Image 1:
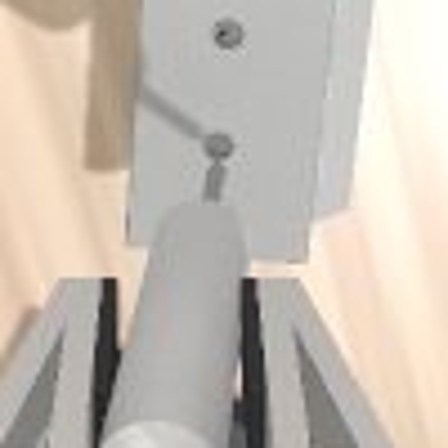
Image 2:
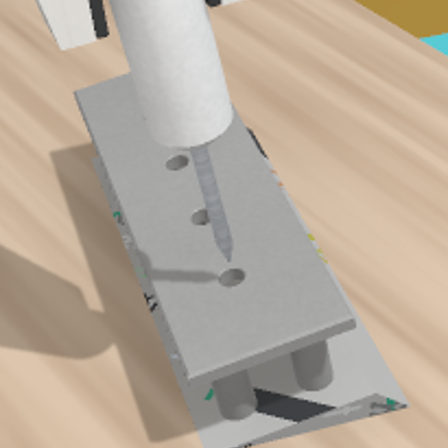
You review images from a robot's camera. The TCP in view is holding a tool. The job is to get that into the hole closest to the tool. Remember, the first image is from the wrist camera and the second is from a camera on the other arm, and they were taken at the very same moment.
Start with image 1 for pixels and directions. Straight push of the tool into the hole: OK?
Yes. It's lined up and straight, so slide it straight in.
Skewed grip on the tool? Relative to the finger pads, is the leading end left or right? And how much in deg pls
right, 5°
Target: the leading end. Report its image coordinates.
(218, 160)
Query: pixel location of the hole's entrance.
(218, 146)
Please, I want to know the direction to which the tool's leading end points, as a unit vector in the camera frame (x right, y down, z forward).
[0.09, -0.37, 0.92]
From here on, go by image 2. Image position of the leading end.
(229, 261)
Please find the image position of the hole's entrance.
(231, 276)
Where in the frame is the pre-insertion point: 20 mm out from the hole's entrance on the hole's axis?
(197, 153)
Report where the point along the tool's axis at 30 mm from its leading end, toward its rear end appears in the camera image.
(174, 61)
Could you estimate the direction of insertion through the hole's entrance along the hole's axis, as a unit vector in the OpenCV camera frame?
[0.16, 0.71, 0.69]
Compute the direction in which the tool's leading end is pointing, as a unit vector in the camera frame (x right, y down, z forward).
[0.17, 0.71, 0.69]
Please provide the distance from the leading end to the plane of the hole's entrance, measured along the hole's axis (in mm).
3 mm
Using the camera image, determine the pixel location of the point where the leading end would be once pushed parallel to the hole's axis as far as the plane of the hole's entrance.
(234, 278)
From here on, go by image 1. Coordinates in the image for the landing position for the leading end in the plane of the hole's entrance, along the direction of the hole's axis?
(220, 150)
